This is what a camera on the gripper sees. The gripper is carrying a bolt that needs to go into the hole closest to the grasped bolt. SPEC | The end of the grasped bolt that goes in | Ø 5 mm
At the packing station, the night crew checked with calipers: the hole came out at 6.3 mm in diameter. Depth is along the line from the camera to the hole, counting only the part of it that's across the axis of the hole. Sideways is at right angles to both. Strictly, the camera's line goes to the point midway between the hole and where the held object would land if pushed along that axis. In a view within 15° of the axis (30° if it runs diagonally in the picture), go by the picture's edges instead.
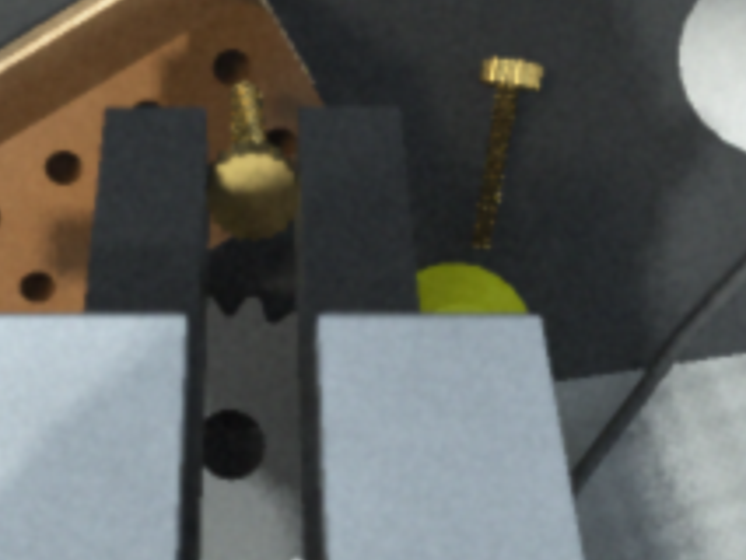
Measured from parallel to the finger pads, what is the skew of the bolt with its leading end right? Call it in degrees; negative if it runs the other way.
-2

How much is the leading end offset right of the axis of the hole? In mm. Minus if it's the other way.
0

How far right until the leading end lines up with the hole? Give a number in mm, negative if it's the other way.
0

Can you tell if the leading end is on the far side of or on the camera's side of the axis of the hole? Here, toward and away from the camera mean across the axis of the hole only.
Far side

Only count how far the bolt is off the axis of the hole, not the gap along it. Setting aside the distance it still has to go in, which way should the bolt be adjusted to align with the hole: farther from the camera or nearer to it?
Nearer

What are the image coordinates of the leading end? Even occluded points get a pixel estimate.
(245, 96)

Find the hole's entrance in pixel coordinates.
(231, 67)

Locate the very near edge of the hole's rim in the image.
(224, 50)

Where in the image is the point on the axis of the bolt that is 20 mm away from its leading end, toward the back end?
(249, 144)

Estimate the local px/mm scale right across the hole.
6.1

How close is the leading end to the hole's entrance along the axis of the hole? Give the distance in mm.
8 mm

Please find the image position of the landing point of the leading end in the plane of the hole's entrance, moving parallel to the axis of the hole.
(238, 80)

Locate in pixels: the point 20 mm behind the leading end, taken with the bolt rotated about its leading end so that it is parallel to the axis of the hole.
(266, 143)
